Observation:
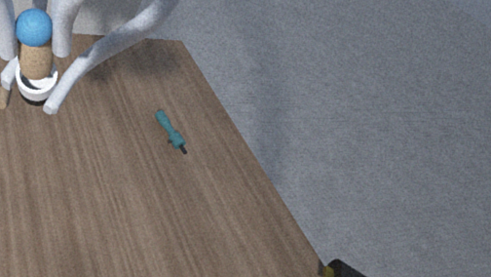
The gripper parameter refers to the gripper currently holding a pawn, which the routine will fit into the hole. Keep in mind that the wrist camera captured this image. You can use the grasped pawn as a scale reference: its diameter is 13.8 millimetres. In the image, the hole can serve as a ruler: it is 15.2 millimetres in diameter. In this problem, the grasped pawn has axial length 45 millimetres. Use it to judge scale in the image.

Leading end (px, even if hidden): (36, 64)
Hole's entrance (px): (36, 73)
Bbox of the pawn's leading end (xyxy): [20, 50, 51, 79]
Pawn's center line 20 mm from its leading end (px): (35, 48)
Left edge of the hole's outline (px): (19, 74)
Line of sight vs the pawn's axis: 17.7 degrees
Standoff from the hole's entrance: 10.7 mm
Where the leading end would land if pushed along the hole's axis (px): (36, 72)
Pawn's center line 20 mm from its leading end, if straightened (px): (35, 48)
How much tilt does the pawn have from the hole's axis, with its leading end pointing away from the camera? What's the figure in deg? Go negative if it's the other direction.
0.0
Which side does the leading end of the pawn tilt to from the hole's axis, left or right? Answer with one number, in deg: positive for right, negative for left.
0.0
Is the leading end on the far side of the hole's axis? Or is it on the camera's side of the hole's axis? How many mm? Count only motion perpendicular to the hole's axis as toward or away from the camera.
0.5 mm to the far side
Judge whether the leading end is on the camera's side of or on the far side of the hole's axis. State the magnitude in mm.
0.5 mm to the far side
